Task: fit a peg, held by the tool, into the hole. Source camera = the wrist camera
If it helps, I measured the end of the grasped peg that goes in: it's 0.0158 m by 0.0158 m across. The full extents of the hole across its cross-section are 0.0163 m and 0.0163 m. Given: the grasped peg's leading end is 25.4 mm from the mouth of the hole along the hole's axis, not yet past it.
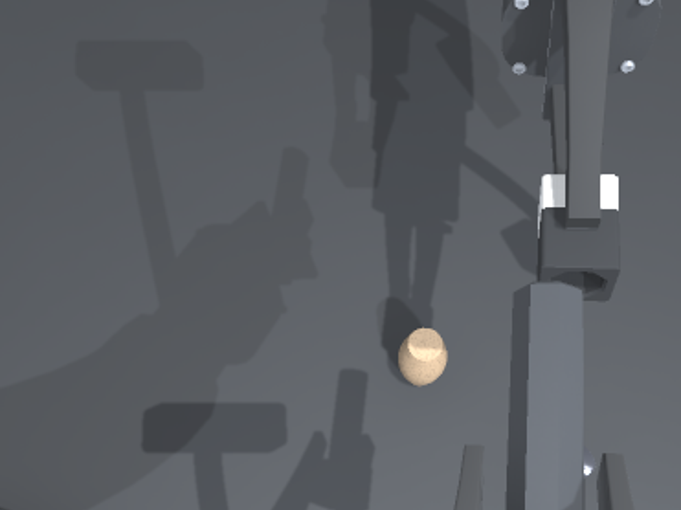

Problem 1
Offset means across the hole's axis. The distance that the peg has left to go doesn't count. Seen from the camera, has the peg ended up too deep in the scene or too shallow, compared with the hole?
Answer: Too shallow

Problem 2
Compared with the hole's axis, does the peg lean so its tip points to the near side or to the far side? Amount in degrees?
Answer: near side, 2°

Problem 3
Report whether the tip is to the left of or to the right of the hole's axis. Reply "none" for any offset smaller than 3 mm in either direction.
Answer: left
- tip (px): (548, 293)
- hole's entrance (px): (576, 285)
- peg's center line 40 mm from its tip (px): (545, 463)
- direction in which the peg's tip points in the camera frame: [0.08, -0.93, 0.35]
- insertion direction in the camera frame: [0.09, -0.92, 0.39]
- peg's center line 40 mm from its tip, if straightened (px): (546, 462)
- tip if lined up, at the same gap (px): (577, 360)
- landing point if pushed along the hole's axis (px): (549, 203)
